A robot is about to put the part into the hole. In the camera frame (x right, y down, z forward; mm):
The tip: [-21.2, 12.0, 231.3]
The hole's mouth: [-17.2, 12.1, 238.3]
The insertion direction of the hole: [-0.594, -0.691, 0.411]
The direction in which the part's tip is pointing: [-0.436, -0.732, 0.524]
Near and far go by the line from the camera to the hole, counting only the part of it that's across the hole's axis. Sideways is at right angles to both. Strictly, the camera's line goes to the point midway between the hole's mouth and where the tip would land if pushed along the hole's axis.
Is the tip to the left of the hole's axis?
yes
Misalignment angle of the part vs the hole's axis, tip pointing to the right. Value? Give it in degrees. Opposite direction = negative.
9
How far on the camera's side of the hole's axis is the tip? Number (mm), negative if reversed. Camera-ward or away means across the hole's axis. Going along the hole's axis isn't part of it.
7.2
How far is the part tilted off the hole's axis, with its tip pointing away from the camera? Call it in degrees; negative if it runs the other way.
7
